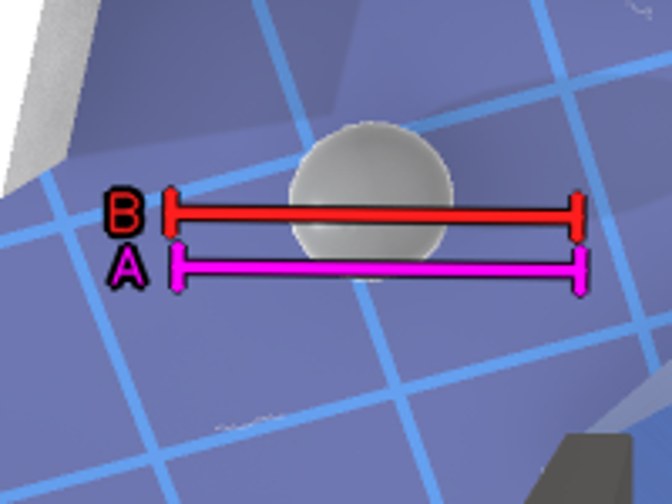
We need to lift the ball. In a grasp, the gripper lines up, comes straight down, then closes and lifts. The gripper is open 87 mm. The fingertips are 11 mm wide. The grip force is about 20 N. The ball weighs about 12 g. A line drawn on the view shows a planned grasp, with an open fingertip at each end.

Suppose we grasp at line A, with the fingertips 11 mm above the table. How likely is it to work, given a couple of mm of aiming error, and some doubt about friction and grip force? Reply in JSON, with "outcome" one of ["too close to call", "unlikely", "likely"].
{"outcome": "unlikely"}
